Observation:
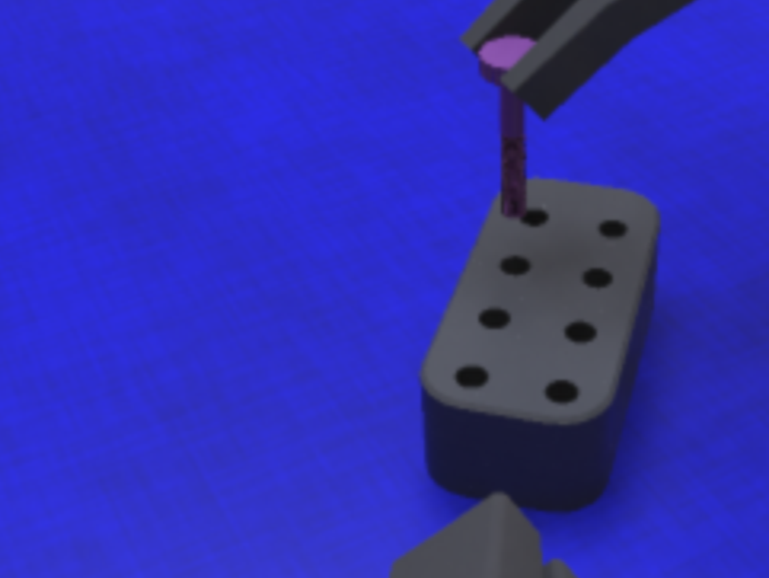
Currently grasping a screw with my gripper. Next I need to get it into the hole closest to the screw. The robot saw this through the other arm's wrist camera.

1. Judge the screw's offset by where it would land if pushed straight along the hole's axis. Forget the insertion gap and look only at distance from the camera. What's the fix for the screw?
Move it toward the camera.
